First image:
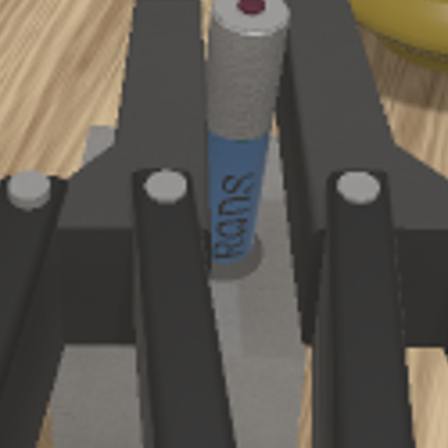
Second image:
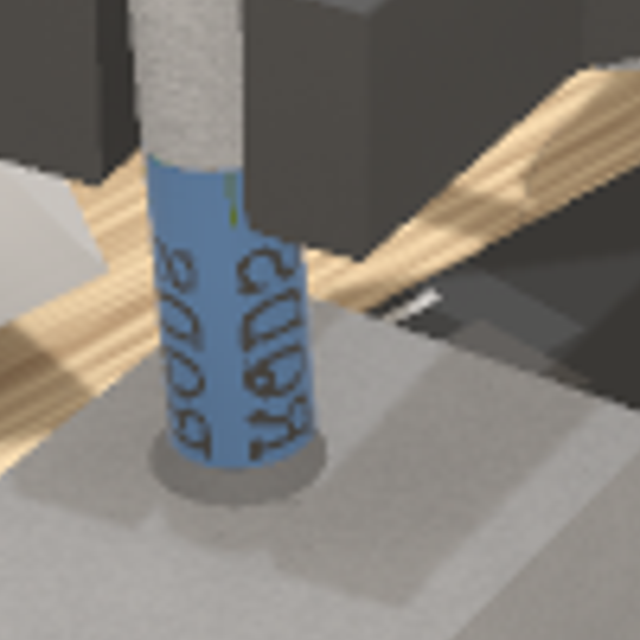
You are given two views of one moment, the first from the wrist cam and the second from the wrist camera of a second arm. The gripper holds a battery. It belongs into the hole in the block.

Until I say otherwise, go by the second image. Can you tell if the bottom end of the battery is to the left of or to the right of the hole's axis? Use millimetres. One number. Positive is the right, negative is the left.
0.4
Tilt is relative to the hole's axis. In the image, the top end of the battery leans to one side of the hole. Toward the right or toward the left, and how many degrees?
Toward the left, 3°
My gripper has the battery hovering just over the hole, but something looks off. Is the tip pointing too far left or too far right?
Too far right.
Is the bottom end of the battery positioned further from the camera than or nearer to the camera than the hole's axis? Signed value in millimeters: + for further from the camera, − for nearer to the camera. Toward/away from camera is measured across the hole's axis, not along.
-0.4
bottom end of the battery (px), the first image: x=219, y=238
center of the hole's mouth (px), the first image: x=222, y=249
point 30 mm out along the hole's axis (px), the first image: x=228, y=100
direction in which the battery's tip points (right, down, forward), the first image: [-0.06, 0.80, 0.59]
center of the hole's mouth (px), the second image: x=238, y=454
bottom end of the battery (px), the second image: x=243, y=432
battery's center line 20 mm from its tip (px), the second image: x=224, y=196
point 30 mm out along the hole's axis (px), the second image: x=232, y=105
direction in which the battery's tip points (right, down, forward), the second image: [-0.06, 0.86, 0.50]
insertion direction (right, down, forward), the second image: [-0.12, 0.84, 0.52]
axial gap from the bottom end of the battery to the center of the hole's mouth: 2.3 mm
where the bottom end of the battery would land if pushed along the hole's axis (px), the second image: x=243, y=457
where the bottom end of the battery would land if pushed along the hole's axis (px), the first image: x=219, y=249
